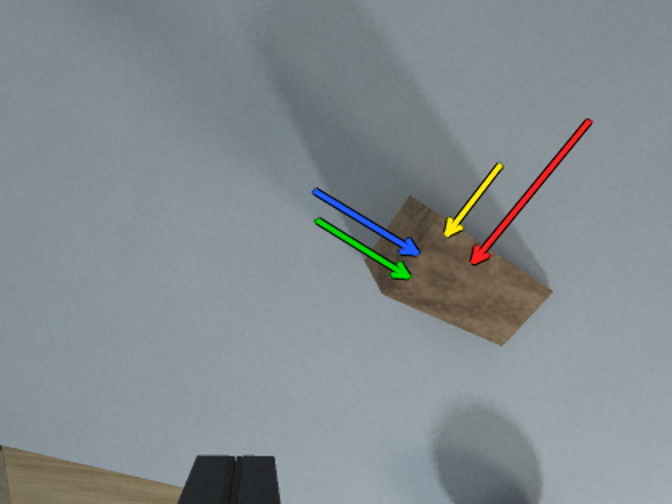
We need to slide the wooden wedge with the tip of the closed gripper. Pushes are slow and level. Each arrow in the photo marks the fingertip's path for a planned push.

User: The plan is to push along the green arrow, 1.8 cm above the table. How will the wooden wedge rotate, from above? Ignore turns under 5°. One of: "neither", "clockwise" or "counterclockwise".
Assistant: counterclockwise
